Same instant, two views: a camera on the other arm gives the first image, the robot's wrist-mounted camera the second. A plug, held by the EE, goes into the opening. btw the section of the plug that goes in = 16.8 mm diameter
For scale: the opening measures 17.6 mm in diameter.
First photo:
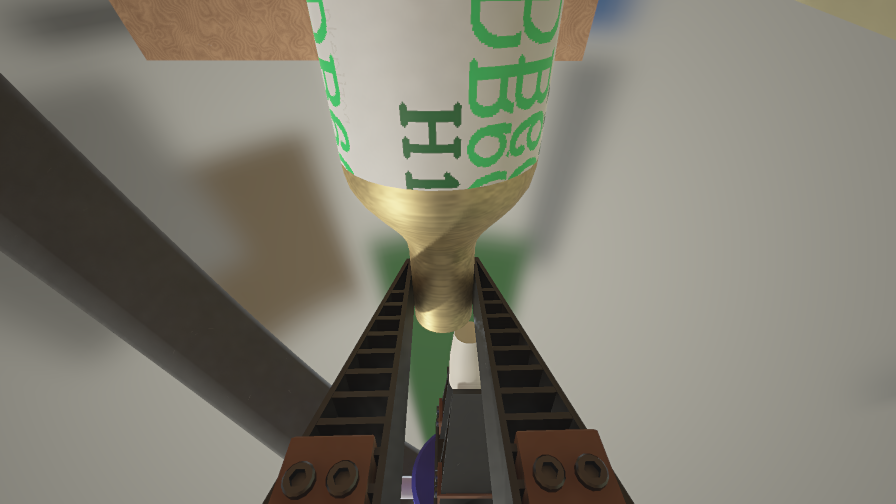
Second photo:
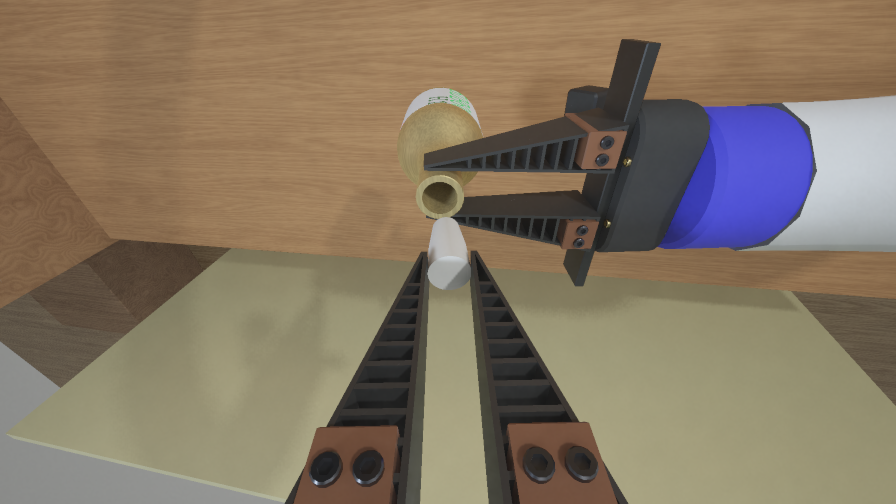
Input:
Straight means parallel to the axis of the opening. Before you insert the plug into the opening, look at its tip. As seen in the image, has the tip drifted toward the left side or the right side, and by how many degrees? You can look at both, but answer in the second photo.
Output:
The left side, 2 degrees
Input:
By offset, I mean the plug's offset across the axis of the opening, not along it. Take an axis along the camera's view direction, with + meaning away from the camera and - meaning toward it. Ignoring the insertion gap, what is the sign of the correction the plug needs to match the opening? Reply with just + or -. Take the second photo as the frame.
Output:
-
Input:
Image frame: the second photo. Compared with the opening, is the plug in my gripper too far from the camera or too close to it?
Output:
It's too far from the camera.
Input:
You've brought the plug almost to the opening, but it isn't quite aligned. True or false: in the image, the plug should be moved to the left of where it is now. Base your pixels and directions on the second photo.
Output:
True
